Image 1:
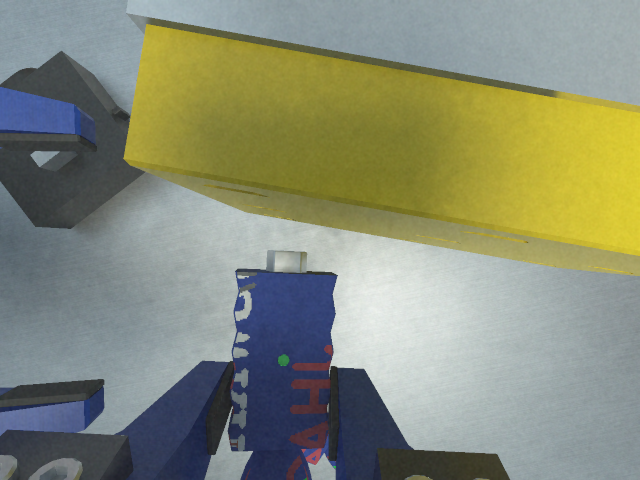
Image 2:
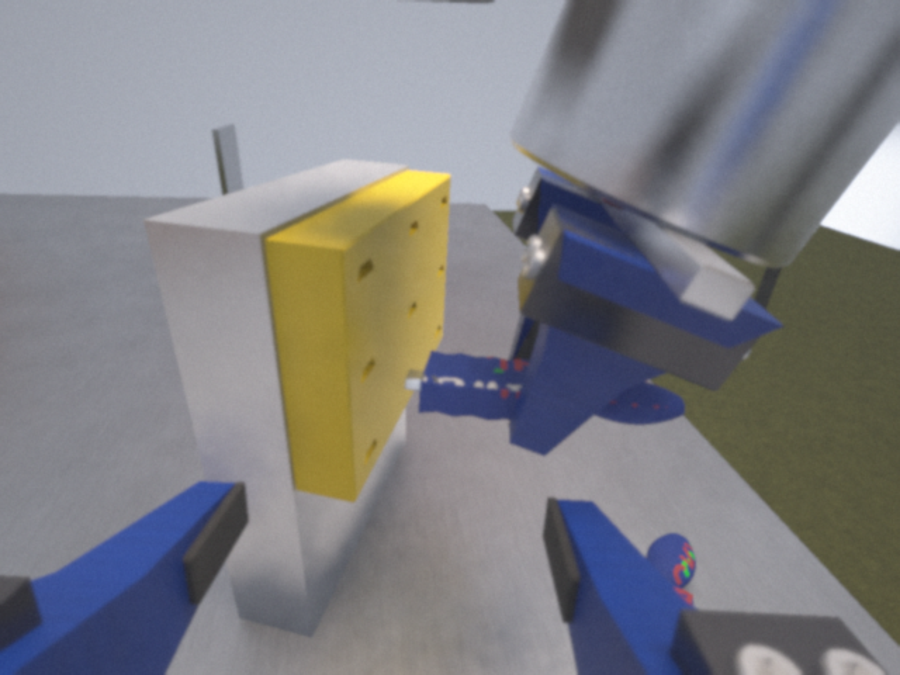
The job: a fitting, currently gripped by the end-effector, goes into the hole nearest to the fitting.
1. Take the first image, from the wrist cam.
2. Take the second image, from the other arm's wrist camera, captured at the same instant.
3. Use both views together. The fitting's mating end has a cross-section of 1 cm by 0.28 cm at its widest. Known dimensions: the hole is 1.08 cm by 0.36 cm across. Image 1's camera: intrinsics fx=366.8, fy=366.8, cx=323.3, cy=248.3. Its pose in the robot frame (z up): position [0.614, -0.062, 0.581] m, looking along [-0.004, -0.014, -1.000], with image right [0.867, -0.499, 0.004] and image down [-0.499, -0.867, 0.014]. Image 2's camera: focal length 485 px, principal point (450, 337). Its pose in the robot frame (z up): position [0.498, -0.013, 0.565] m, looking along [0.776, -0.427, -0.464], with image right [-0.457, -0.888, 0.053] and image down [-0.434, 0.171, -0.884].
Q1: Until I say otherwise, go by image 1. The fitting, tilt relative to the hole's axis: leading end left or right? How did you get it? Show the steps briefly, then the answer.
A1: Leading end at (287, 251)
50 mm back along its center line: (277, 452)
If it were straight, that would be at (252, 450)
The difference has a component of 24.9 px right
At about 4.06 px/mm, that's 24.9 / 4.06 = 6.1 mm
Its tail end leans asin(6.1 / 50) = 7° that way, so its leading end points left
So: left
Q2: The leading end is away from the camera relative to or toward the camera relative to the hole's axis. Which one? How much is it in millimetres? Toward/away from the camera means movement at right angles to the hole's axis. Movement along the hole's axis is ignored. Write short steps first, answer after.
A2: Image 1: leading end at (287, 251), hole at (264, 208)
Image 2: leading end at (407, 377), hole at (368, 368)
Let g be the gap along the axis, d the offset away from image 1's camera, and s the offset to the right in image 1
s ≈ 7.2 mm
In image 1 it looks 9.2 mm out along the axis: 1.0 g + 0.07 d = 9.2
In image 2 it looks 0.6 mm across the axis (down is positive): 0.9 d - 0.44 s = 0.6
Solving: g = 8.9 mm, d = 4.2 mm
So: away, 4.2 mm
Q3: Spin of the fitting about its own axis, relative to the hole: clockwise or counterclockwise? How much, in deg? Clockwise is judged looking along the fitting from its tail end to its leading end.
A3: clockwise, 9°
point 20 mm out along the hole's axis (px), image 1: (249, 293)
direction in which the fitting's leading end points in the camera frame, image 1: [0.05, -1.00, -0.02]
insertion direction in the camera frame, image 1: [0.17, -0.98, -0.01]
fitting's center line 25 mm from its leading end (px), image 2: (495, 386)
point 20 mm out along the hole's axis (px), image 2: (440, 381)
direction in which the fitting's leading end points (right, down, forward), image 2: [-0.99, -0.10, 0.06]
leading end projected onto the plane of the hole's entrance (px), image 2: (377, 372)
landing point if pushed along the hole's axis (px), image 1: (294, 214)
